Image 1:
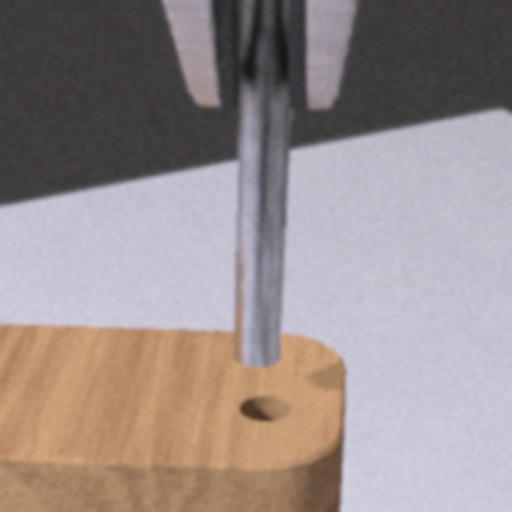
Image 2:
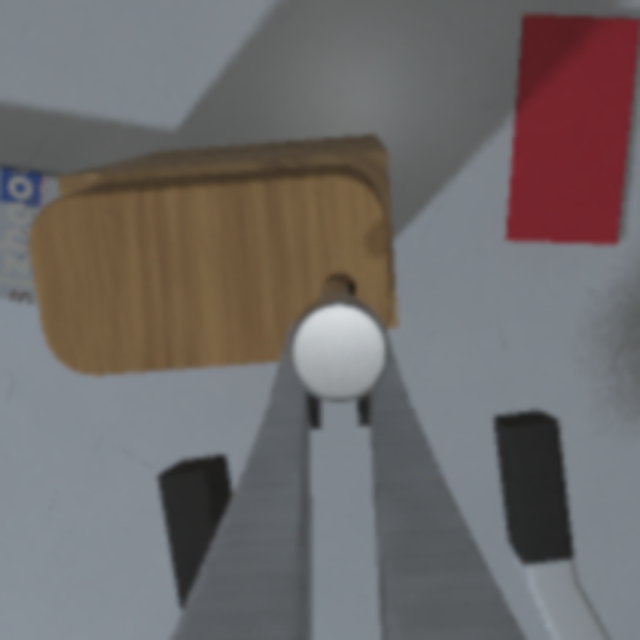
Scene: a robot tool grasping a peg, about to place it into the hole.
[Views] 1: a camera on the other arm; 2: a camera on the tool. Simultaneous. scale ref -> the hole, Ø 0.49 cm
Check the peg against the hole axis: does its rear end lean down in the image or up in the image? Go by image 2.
up
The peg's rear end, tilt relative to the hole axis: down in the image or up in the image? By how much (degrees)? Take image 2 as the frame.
up, 3 deg
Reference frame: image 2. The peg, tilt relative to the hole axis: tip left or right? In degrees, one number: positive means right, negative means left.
-1
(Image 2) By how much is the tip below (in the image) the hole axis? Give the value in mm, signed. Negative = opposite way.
0.1
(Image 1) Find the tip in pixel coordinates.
(256, 357)
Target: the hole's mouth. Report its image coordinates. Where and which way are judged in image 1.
(264, 408)
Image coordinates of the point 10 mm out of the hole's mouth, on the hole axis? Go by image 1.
(265, 310)
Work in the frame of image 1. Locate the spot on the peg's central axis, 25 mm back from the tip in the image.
(267, 74)
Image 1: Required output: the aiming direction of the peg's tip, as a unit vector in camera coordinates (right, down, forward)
[-0.03, 0.81, 0.58]
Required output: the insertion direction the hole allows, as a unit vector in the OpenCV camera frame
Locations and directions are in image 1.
[0.00, 0.78, 0.62]
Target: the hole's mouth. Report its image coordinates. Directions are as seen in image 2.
(340, 289)
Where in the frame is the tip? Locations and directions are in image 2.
(334, 295)
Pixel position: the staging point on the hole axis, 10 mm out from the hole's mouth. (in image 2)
(339, 299)
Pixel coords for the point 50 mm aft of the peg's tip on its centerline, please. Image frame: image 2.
(338, 341)
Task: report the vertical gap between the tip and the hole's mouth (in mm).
5.4 mm
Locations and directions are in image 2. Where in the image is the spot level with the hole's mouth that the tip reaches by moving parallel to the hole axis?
(334, 290)
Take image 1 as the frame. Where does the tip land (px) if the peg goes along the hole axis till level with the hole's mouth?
(256, 408)
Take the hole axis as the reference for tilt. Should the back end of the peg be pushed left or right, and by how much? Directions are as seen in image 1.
Left, 2°
